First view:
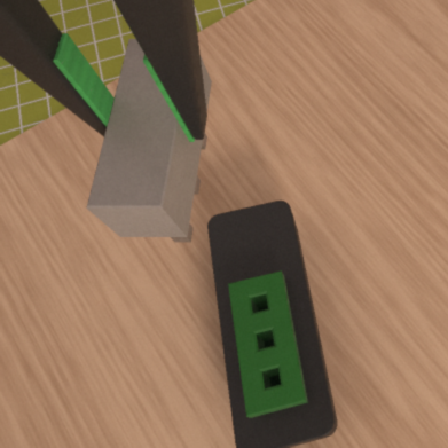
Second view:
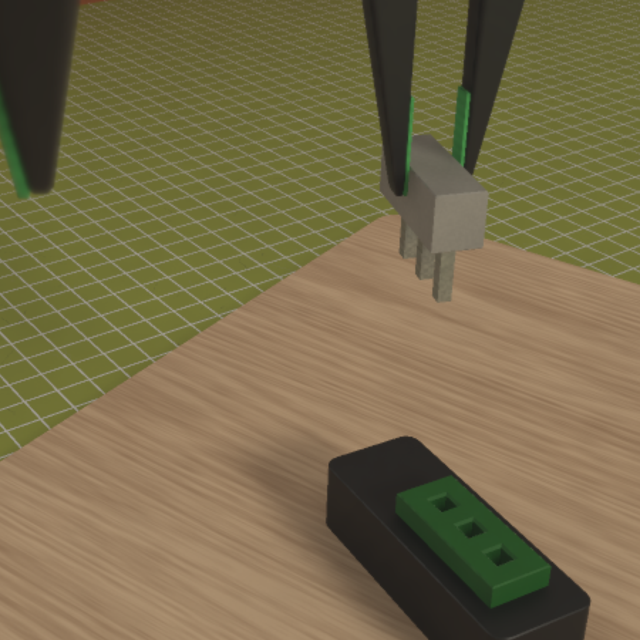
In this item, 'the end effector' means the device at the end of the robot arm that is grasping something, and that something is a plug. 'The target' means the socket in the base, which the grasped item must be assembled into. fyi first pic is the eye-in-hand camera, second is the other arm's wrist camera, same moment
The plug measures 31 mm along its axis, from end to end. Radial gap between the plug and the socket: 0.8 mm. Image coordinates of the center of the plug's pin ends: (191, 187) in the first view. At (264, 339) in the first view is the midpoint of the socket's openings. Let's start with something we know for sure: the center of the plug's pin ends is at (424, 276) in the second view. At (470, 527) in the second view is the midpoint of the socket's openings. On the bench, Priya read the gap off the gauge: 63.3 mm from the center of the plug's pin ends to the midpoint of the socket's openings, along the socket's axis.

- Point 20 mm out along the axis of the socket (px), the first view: (253, 327)
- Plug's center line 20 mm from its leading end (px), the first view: (163, 145)
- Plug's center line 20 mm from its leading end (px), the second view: (429, 204)
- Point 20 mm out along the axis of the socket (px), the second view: (477, 465)
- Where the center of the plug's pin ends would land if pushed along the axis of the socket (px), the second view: (407, 477)
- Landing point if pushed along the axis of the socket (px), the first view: (245, 266)
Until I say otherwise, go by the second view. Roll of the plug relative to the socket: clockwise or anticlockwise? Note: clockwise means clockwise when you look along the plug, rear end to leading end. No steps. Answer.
Clockwise
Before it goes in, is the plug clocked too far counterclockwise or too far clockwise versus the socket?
clockwise
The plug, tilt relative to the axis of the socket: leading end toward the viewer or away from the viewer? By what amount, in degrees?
0 degrees
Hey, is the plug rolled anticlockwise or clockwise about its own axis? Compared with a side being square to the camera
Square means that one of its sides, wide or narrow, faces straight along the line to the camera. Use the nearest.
Anticlockwise
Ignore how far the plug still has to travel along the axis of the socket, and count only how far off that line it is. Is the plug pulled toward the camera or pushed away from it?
pushed
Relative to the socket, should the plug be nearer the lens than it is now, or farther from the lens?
Nearer
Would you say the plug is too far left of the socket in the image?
Yes
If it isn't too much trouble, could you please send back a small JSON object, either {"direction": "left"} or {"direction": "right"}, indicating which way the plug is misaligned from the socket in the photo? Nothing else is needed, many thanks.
{"direction": "left"}
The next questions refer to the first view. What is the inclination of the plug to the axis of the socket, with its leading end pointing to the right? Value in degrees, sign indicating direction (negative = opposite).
0
